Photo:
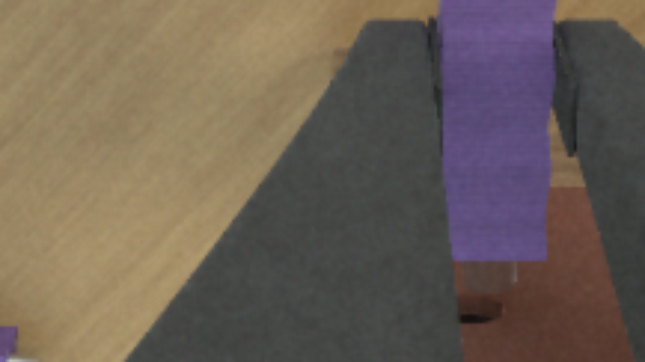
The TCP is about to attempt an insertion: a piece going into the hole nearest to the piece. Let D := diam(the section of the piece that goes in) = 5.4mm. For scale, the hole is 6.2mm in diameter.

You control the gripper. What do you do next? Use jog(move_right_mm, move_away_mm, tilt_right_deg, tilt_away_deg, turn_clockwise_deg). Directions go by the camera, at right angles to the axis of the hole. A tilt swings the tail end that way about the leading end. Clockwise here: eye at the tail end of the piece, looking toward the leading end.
jog(-1.5, -0.2, 0, 6, 0)
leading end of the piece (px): (487, 280)
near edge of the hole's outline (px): (471, 322)
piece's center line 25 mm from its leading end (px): (493, 46)
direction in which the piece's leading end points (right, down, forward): [0.00, 0.93, 0.38]
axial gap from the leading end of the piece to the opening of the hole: 3.0 mm
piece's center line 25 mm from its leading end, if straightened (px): (492, 37)
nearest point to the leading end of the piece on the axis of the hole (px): (471, 280)
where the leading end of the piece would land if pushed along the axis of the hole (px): (487, 307)
